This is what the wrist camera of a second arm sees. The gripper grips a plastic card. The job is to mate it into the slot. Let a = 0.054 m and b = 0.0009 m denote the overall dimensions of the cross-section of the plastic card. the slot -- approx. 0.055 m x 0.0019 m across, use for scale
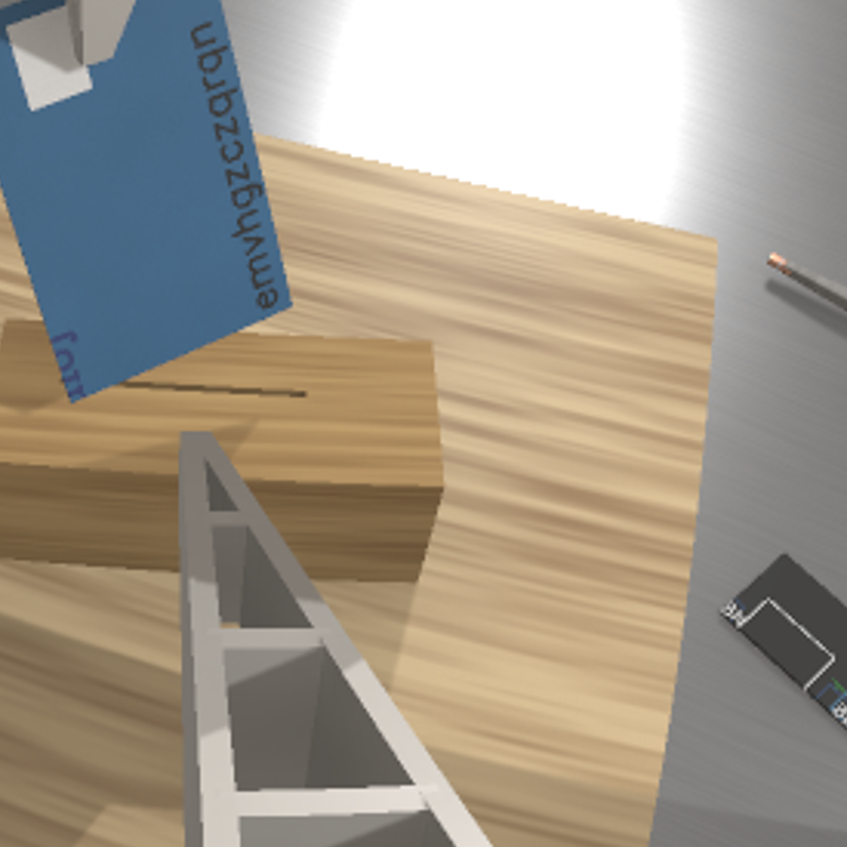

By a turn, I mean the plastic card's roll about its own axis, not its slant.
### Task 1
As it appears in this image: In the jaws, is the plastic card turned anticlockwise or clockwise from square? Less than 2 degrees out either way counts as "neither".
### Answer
Clockwise

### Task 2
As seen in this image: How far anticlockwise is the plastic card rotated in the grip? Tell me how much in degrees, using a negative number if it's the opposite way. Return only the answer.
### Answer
-4

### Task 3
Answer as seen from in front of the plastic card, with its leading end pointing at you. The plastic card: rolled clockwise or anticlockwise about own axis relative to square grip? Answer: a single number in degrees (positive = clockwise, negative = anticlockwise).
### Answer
-4

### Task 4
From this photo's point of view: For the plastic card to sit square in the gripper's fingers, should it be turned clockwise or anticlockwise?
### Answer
Anticlockwise

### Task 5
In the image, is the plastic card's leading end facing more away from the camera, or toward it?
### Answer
Away
